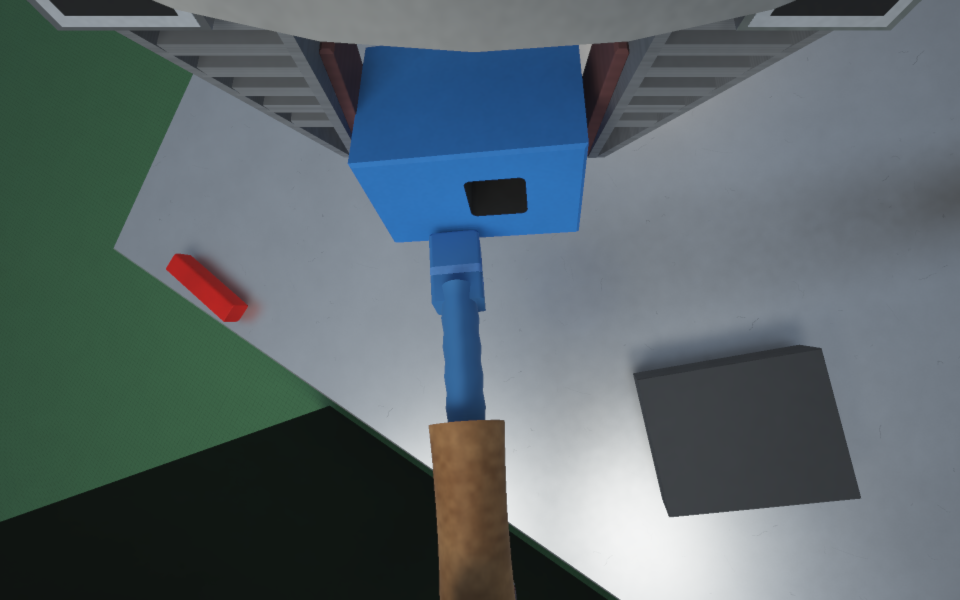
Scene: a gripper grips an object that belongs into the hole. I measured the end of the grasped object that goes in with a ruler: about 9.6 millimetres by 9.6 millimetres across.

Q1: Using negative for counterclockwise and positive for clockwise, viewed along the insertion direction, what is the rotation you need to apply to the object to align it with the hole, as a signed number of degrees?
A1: -4°
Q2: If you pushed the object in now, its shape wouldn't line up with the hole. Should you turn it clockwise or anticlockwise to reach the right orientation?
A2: Turn it anticlockwise.
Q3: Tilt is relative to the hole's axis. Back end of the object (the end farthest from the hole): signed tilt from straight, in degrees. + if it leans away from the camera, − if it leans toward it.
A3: 6°
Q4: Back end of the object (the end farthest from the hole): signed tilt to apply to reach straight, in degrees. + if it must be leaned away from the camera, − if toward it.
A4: -6°
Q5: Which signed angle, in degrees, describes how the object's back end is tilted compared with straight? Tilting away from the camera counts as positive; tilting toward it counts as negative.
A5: +6°
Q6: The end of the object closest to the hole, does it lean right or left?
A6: It leans left.
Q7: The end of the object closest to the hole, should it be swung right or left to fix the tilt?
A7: It should be swung right.
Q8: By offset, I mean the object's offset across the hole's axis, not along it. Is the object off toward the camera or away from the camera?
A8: away from the camera
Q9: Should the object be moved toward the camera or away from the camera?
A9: toward the camera
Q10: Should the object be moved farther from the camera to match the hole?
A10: No
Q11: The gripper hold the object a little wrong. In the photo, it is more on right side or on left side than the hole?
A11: Left side
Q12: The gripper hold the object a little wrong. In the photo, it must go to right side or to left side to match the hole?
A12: Right side
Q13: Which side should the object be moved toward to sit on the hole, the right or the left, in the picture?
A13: right
